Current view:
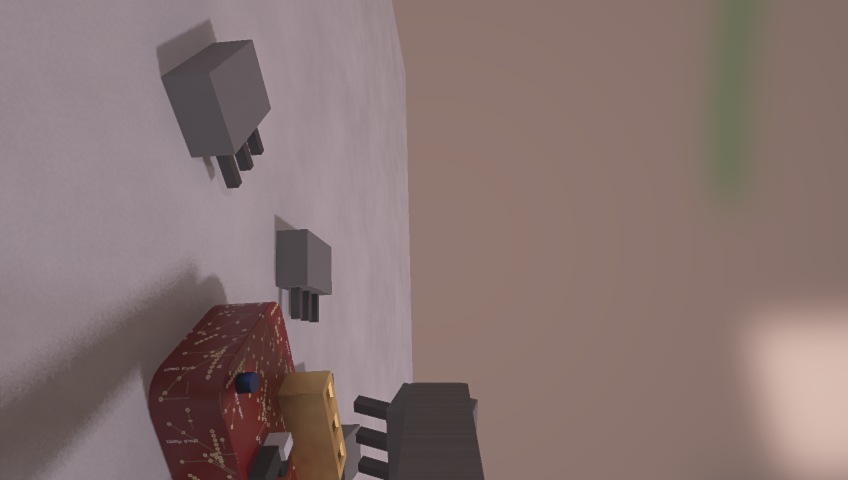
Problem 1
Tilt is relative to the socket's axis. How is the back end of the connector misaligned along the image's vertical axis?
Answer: Tilted down

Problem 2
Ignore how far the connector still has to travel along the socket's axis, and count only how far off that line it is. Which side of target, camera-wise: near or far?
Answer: Near.

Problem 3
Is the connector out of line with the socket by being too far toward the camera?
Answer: Yes

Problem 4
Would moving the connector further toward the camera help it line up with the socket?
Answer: No

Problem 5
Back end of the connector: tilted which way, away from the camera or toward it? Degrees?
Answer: Toward the camera, 11°

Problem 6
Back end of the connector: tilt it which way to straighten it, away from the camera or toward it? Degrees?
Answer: Away from the camera, 11°

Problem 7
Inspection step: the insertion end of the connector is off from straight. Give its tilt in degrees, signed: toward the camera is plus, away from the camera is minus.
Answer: -11°

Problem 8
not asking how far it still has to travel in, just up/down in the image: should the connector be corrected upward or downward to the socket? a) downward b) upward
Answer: b
